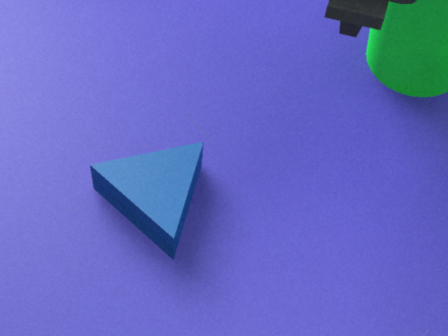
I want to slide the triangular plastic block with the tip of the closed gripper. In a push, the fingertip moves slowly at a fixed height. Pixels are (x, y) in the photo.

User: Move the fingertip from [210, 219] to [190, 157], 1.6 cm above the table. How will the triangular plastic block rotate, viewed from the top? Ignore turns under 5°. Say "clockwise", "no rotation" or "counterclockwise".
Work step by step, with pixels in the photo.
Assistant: In the photo, it goes mostly up.
The center of mass is at [155, 192]. Projected to the push's height, it's at [155, 185].
The push's line passes right of the center of mass.
Pushing up, right of the center of mass, turns it counterclockwise.
Answer: counterclockwise
